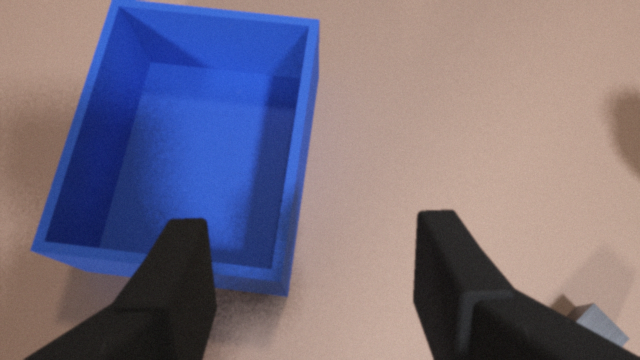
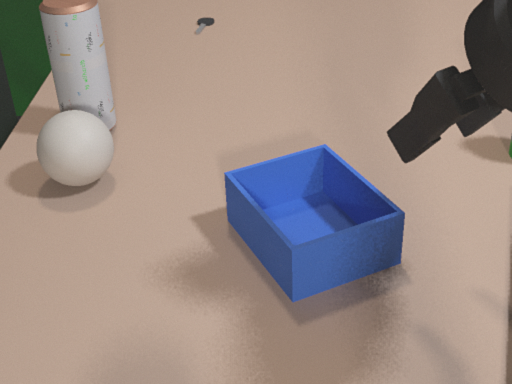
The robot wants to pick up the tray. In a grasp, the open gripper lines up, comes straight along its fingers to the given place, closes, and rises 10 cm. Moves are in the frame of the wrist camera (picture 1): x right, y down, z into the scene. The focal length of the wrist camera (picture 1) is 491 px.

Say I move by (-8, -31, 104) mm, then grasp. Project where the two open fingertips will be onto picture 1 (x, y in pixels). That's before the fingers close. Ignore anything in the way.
(244, 155) and (350, 152)

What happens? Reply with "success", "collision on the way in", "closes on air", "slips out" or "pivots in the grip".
success

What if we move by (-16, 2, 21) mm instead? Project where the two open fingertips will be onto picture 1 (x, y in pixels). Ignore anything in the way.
(171, 258) and (342, 253)

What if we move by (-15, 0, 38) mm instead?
(191, 244) and (342, 239)

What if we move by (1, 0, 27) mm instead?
(237, 249) and (400, 243)
